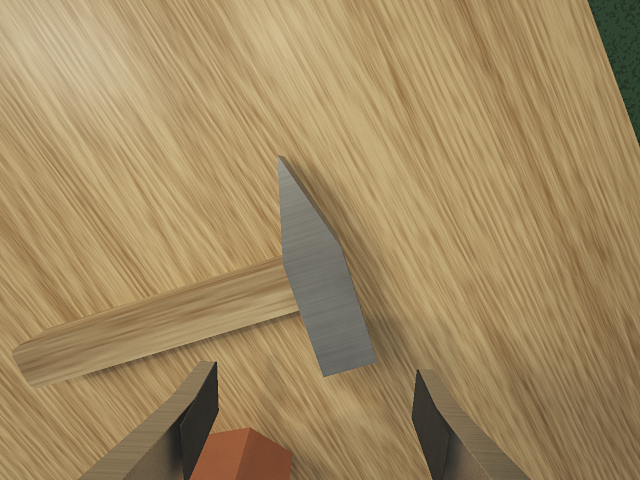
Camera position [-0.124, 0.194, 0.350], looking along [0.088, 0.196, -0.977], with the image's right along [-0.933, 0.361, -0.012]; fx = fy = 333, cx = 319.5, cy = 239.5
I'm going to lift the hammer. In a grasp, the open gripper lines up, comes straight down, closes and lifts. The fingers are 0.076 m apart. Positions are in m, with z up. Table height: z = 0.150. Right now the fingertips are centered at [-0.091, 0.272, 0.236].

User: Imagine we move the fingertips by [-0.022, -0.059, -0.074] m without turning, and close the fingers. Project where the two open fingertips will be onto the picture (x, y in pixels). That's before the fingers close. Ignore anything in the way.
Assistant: [250, 203] and [385, 208]

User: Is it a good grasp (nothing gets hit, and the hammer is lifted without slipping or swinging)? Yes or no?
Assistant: No

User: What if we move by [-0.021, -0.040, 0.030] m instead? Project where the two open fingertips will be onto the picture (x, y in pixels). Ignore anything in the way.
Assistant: [190, 311] and [472, 322]

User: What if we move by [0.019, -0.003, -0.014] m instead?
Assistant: [185, 374] and [361, 381]

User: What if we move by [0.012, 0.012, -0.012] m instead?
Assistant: [212, 401] and [387, 407]

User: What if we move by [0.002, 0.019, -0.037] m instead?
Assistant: [253, 373] and [403, 378]

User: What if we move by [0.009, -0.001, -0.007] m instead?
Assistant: [203, 379] and [388, 386]

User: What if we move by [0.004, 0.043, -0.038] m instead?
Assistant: [267, 410] and [412, 415]
